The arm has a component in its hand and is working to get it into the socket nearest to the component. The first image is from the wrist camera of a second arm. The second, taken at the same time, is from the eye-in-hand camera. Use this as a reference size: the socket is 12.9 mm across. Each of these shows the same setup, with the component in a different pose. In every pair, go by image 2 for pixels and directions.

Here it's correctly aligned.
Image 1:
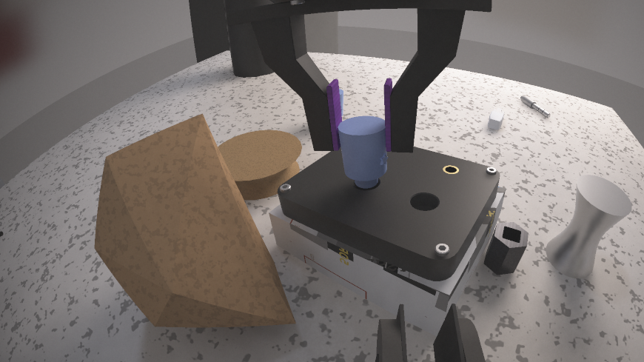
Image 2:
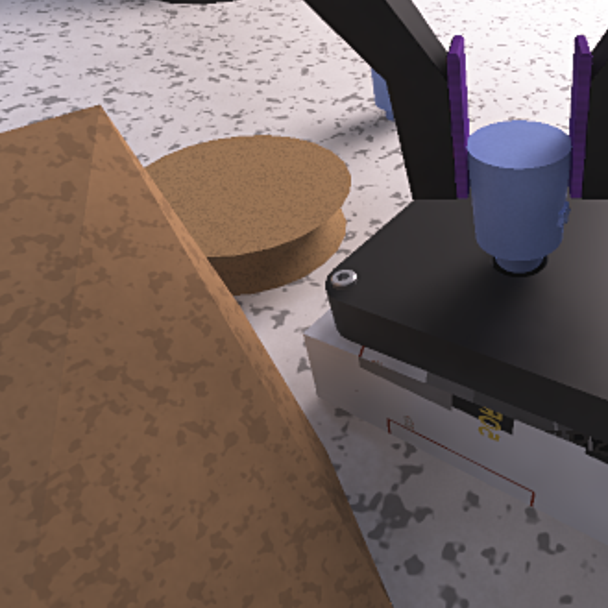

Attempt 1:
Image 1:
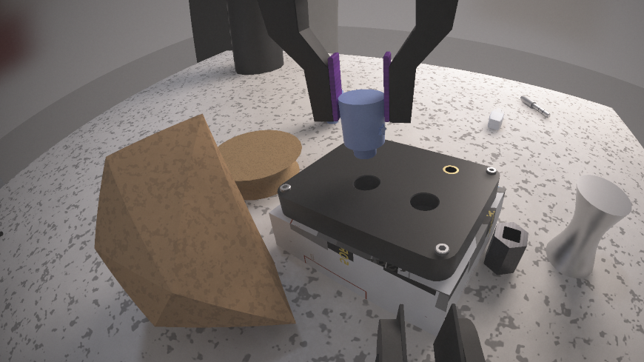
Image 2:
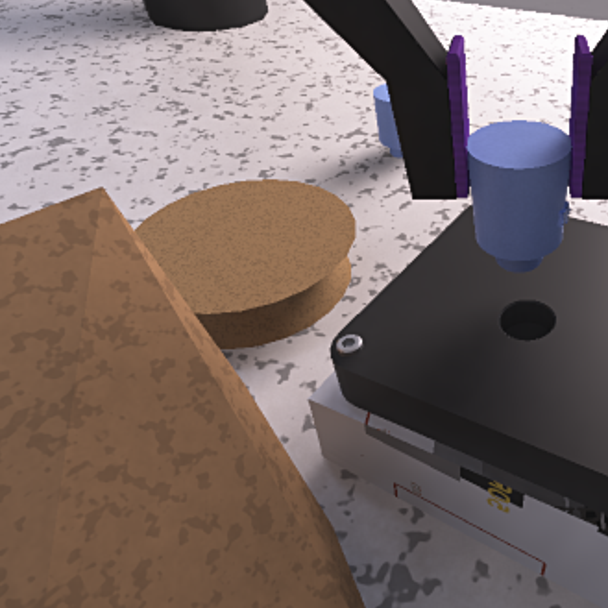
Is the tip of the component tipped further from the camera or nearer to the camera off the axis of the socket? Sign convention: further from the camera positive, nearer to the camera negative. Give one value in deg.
1

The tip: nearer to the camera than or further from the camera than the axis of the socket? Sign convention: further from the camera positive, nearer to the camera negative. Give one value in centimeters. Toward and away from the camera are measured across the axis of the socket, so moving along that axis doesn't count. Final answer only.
1.02

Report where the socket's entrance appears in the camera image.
[527, 319]

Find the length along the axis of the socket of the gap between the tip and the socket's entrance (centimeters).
1.04 cm

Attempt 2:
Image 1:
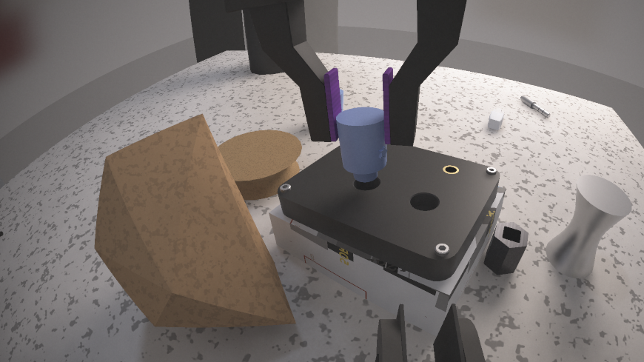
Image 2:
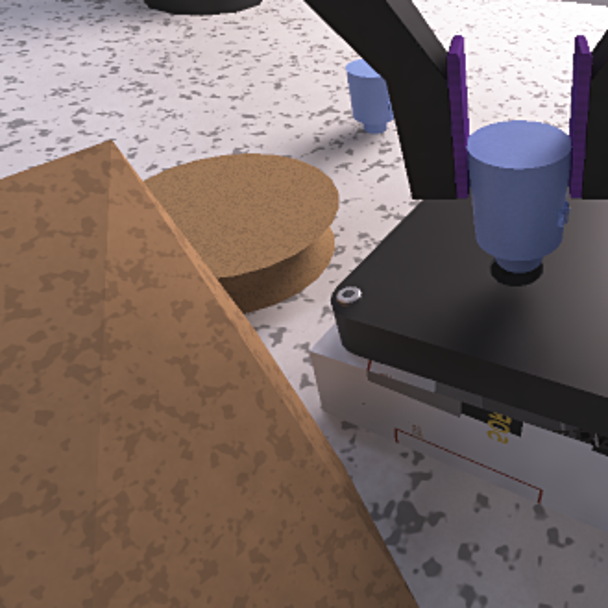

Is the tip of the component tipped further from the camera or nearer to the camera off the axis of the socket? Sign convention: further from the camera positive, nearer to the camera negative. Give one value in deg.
0

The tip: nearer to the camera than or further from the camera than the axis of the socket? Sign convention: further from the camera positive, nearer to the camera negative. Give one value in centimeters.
-0.35

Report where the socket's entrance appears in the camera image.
[516, 268]

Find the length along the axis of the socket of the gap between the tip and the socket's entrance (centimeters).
0.60 cm

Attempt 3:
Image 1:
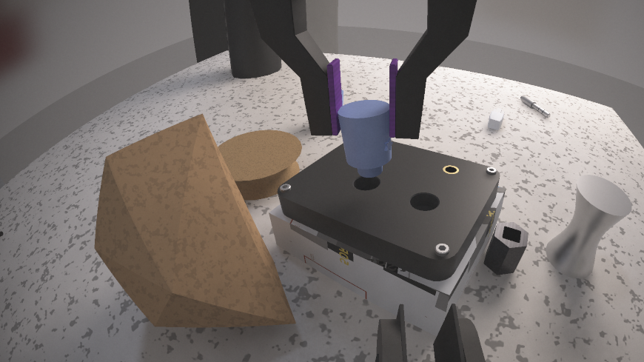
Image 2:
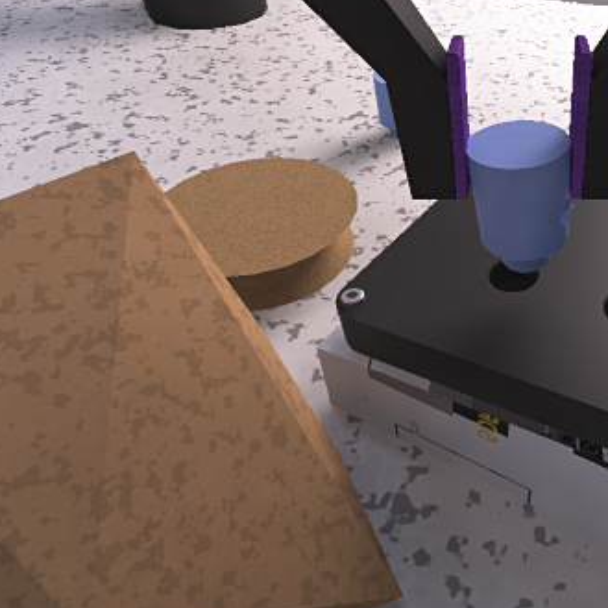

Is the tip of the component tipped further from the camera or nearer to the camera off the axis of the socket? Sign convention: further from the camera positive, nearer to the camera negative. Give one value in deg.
0

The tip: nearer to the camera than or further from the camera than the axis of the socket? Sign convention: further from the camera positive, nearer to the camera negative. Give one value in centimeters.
-0.66

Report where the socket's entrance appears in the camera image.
[513, 274]

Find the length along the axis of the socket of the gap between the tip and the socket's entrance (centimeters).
1.05 cm
